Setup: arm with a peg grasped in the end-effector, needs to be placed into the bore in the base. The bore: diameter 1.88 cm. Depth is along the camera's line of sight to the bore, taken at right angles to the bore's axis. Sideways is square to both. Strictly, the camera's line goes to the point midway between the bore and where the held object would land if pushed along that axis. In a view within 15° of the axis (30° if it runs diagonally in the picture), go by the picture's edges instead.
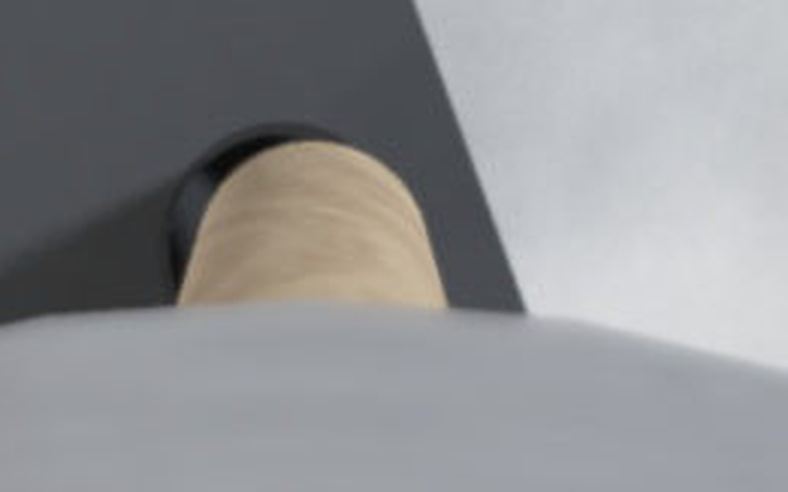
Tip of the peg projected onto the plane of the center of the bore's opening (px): [267, 228]

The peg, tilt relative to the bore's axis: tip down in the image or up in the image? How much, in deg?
10° up
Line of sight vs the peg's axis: 11°
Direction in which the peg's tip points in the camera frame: [0.02, -0.25, 0.97]
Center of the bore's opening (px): [278, 245]

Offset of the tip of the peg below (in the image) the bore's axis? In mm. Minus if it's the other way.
-0.9

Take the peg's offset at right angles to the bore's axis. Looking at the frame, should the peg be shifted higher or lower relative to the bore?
Lower

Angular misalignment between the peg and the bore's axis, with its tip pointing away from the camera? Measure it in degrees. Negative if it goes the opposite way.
18
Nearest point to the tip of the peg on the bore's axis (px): [323, 270]
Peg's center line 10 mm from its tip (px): [312, 277]

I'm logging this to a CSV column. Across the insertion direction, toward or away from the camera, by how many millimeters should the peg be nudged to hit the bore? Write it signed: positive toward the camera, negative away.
-1.6
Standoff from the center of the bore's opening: 11.1 mm
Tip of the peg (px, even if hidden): [312, 252]
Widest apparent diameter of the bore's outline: 220 px
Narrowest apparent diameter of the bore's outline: 202 px
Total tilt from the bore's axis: 20°
